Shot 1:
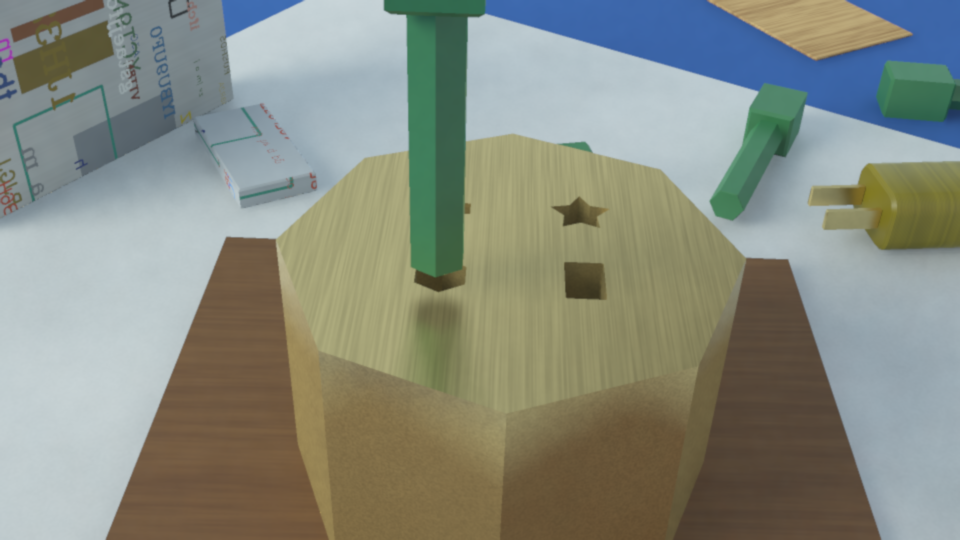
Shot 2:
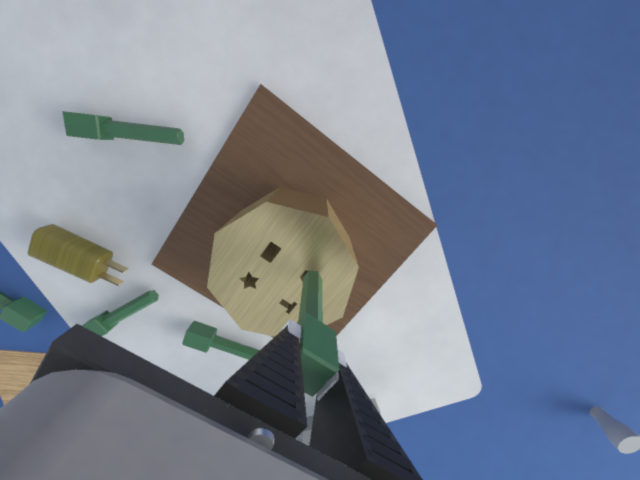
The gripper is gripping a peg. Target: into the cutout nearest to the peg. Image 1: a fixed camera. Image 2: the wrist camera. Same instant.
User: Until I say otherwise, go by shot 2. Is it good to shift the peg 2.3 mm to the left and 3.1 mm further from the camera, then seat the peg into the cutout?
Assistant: Yes. It's already straight, so go ahead.
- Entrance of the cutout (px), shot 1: x=440, y=274
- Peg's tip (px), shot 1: x=437, y=260
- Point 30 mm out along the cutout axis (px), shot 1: x=440, y=133
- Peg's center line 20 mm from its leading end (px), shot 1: x=437, y=165
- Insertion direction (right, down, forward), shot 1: [-0.02, 0.80, 0.59]
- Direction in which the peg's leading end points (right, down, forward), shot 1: [-0.02, 0.80, 0.59]
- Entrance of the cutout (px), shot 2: x=308, y=277
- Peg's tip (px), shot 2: x=312, y=278
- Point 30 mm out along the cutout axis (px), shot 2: x=306, y=305
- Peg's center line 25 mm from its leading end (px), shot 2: x=311, y=301
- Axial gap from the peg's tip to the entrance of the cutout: 6.0 mm
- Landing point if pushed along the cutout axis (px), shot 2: x=313, y=273
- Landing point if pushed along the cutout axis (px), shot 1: x=437, y=286

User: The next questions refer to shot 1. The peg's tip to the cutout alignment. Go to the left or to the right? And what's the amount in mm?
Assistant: 0.5 mm right
